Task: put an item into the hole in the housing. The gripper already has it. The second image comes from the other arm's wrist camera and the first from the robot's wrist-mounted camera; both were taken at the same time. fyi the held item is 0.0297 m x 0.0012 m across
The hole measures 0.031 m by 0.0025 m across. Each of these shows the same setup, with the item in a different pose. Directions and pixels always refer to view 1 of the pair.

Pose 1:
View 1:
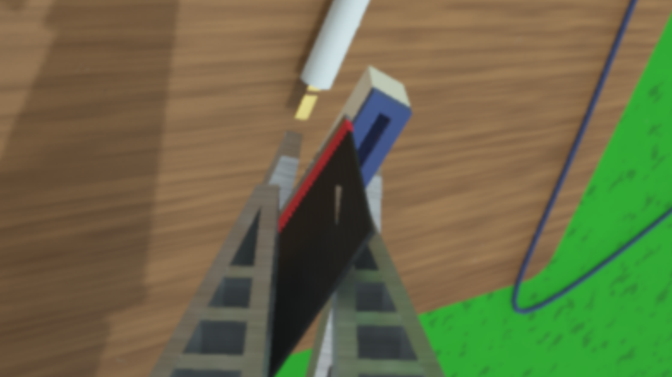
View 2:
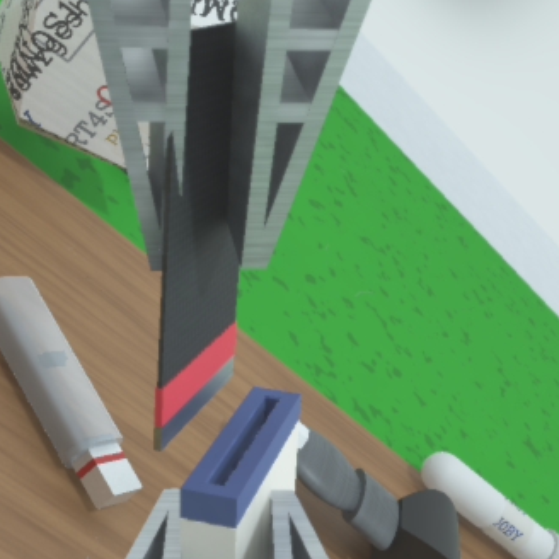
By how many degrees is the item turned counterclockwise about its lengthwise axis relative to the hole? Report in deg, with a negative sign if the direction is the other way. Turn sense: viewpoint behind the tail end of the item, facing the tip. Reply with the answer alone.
-3
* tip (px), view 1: (305, 177)
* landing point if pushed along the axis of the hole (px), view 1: (305, 170)

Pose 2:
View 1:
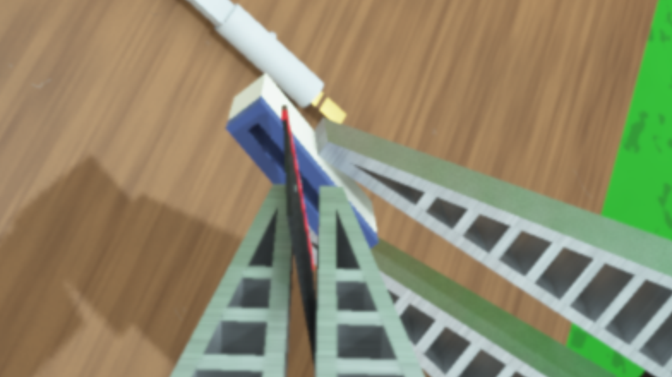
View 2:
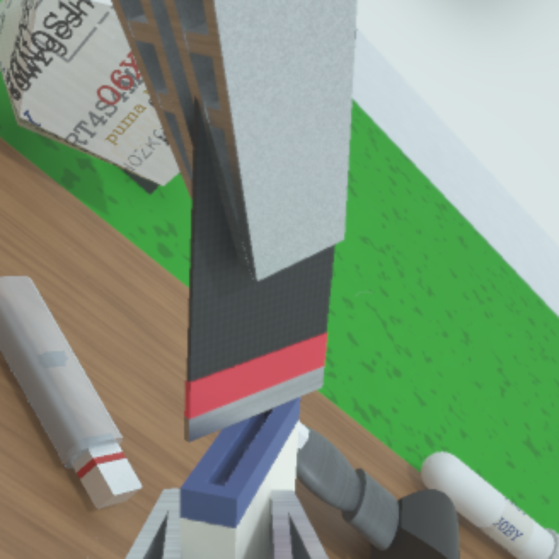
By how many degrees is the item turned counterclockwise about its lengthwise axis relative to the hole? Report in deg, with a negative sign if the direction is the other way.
-29
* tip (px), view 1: (296, 178)
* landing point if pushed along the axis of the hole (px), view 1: (297, 173)

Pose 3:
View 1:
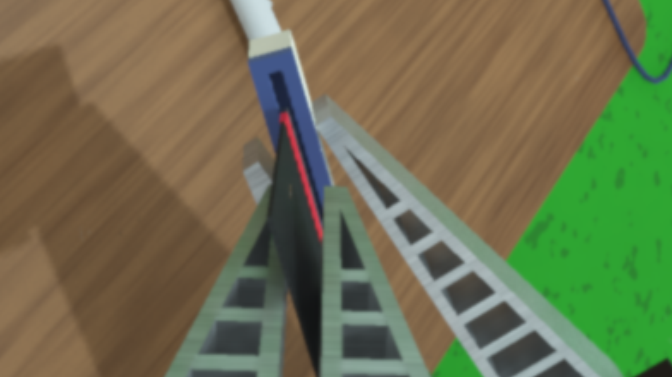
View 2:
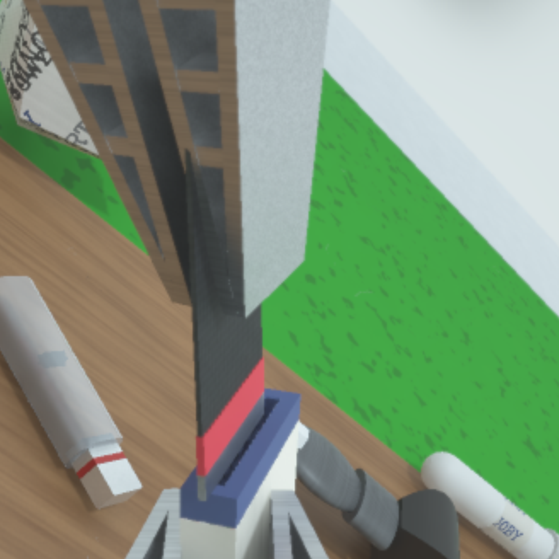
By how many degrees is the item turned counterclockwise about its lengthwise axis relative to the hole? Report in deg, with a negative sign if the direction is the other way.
0
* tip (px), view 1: (305, 179)
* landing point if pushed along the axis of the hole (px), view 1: (305, 179)
